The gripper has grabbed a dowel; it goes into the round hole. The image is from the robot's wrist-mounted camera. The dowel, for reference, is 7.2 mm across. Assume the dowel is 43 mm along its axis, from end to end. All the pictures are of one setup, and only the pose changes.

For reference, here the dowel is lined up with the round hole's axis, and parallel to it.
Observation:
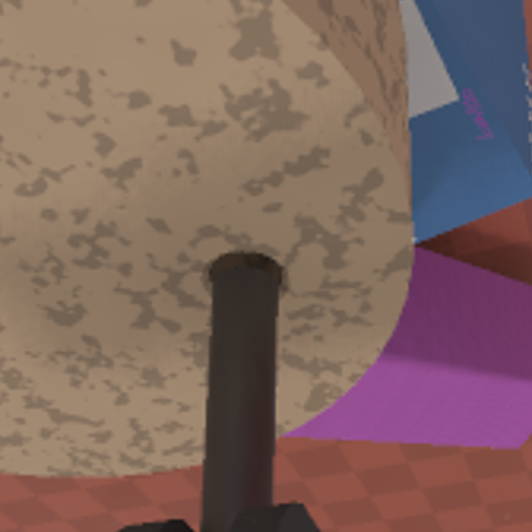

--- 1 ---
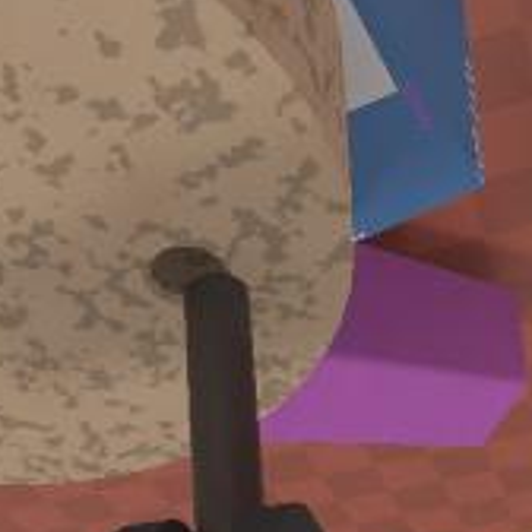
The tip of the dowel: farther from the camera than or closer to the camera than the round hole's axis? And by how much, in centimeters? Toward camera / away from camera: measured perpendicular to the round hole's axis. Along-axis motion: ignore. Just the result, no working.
farther, 0.1 cm
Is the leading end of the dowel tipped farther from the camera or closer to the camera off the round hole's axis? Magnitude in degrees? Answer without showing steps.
farther, 1°
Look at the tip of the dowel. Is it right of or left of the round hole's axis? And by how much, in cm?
right, 0.3 cm
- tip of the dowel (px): (216, 289)
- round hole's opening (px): (187, 277)
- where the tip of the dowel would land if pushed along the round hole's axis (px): (216, 287)
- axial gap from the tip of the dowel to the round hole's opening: 0.0 cm

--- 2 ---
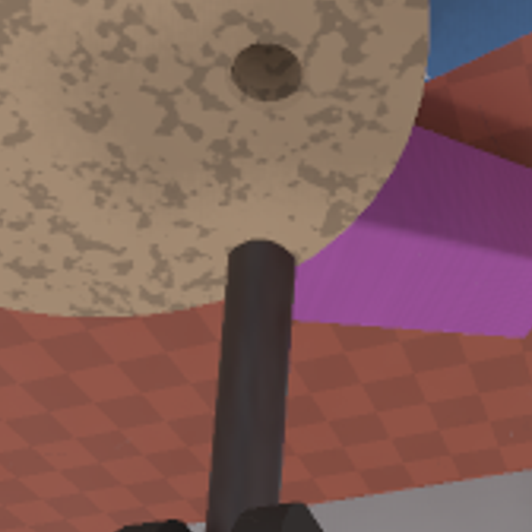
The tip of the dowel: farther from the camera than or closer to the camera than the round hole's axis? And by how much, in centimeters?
0.0 cm
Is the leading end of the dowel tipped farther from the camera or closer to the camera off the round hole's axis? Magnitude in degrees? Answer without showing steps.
closer, 9°
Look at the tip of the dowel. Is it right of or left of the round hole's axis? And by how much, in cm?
0.0 cm
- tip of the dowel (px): (262, 254)
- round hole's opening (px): (266, 78)
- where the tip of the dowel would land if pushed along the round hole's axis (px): (268, 80)
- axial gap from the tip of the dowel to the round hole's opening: 2.5 cm
